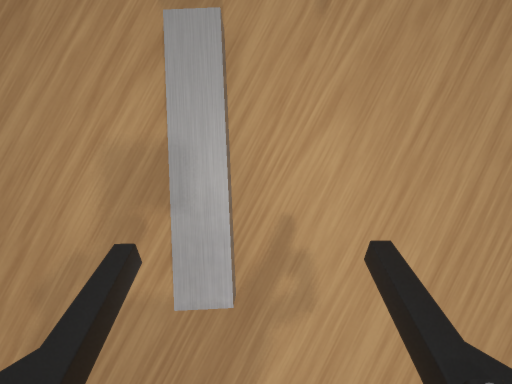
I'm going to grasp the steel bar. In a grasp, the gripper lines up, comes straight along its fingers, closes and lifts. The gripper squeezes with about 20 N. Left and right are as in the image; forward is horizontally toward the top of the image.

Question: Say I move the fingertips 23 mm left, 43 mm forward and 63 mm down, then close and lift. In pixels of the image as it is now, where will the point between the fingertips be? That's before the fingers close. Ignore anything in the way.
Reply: [214, 154]

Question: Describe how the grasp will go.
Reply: It's held firmly, and lifts cleanly.
